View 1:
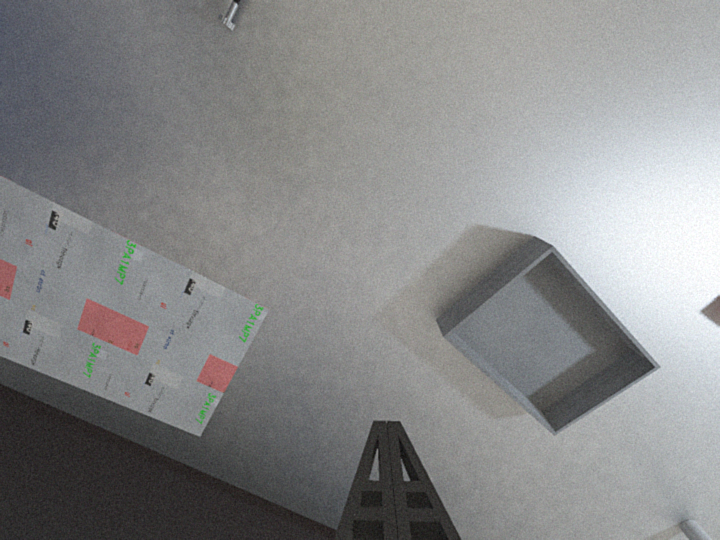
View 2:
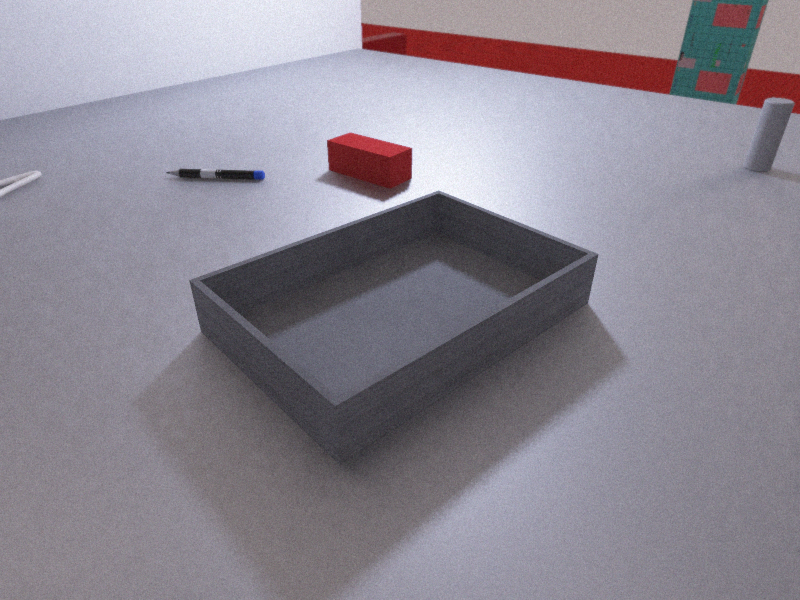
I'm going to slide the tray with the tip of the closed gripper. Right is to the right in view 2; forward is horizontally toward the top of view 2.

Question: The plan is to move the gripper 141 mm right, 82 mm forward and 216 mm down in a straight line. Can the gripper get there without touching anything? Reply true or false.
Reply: true
